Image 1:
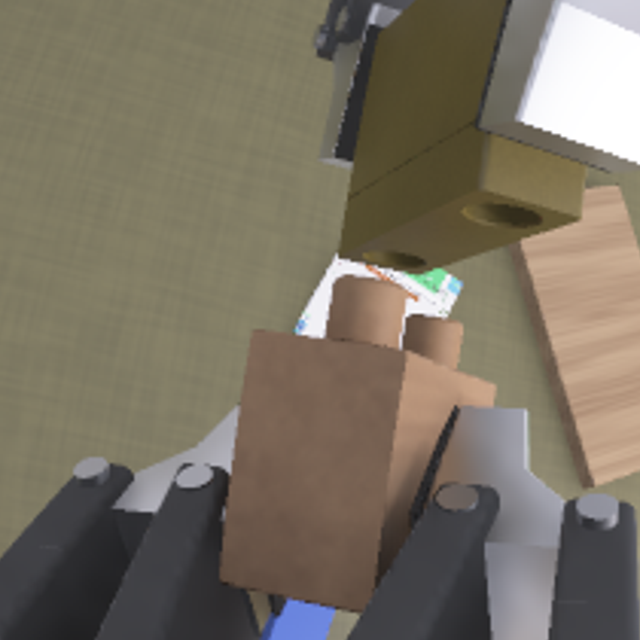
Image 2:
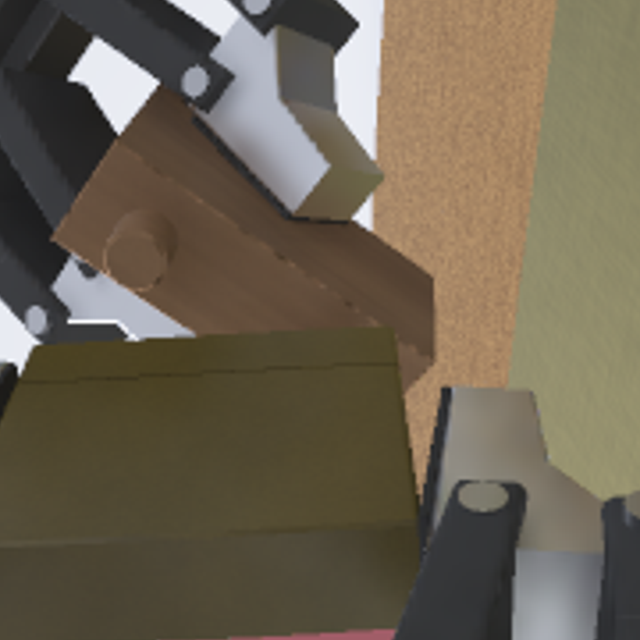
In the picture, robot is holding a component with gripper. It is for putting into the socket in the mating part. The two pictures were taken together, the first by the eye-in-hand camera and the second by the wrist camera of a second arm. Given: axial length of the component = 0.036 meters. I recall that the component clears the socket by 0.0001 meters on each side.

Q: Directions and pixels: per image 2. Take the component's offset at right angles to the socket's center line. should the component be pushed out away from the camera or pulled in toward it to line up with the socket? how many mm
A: pushed out away from the camera, 3 mm
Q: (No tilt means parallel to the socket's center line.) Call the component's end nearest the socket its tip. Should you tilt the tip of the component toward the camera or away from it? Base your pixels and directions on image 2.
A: toward
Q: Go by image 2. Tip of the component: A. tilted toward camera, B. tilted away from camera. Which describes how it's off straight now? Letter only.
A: B
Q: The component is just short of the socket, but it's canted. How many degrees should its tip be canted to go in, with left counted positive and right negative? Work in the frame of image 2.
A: -4.7°
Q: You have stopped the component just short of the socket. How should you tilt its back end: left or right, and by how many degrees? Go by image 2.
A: Left, 4.7°
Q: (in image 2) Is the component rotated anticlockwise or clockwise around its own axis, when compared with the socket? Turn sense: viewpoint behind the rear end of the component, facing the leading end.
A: Anticlockwise
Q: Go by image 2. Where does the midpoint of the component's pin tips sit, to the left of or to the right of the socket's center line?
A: Right
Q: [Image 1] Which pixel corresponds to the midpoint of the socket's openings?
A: [442, 240]
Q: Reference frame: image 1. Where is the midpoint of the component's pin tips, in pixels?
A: [407, 302]
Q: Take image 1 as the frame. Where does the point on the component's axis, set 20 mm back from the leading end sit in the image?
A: [384, 450]
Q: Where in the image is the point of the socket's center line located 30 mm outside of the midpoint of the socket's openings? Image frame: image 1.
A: [416, 462]
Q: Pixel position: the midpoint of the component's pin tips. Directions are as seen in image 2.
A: [234, 330]
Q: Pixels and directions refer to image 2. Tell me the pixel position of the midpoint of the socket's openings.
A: [213, 384]
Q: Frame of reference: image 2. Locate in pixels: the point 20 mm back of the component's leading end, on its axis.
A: [255, 264]
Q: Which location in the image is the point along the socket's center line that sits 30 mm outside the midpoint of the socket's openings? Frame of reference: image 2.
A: [229, 280]
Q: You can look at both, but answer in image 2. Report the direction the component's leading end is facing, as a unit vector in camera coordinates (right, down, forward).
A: [0.12, 0.55, -0.83]
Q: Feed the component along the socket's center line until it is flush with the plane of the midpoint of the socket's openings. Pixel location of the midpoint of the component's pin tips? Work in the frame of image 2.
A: [230, 363]
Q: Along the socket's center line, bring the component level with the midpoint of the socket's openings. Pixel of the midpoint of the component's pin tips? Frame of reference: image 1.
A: [416, 239]
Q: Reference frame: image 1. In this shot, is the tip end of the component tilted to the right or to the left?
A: It's tilted to the right.
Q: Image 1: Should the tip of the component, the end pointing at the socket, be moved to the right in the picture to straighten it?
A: No
